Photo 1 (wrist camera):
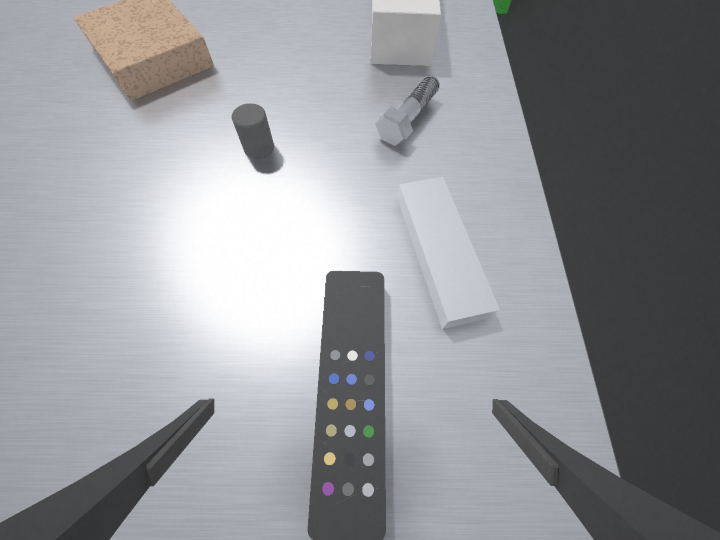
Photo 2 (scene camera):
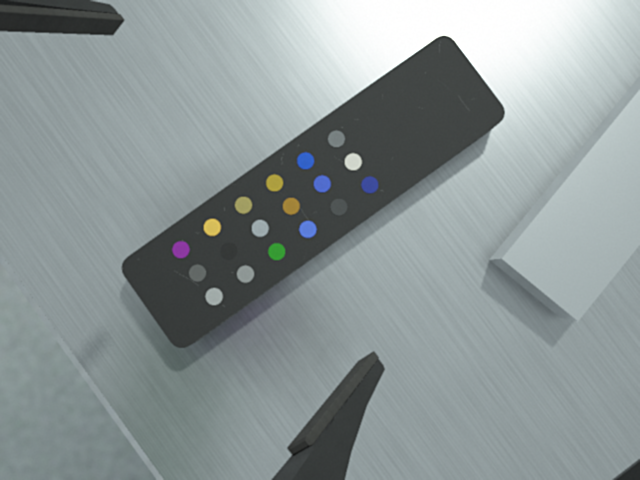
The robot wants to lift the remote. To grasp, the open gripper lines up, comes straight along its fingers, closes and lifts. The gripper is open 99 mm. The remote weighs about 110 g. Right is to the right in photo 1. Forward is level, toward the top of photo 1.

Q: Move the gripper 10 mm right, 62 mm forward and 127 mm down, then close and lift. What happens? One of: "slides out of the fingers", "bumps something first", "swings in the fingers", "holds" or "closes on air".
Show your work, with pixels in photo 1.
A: Open fingertips: [302, 332] and [432, 333]
Their height above the table: 5 mm
Way in: clear.
The fingers overlap it by 16 mm from their tips.
Width at the pads: 46 mm
Once gripped, the pads press on it about 5° from head-on.
Weight: about 110 g
Center of mass: [351, 387]
The pads can hold that.
Answer: holds

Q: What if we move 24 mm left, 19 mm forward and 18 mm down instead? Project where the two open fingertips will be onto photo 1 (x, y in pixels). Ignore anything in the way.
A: [180, 360] and [413, 361]

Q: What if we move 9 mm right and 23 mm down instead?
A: [255, 410] and [493, 410]
